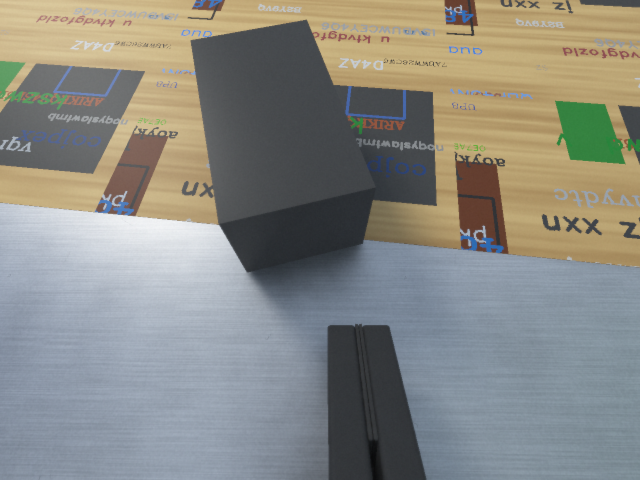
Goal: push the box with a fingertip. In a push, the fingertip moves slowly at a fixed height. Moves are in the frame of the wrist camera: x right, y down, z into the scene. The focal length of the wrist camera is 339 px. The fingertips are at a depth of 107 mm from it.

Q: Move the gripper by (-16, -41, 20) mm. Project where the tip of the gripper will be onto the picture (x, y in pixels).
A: (307, 225)

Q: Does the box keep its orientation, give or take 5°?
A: Yes.

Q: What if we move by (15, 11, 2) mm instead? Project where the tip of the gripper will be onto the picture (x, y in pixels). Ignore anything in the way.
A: (402, 384)

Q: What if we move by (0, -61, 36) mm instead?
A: (347, 178)

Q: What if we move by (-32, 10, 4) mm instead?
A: (257, 377)
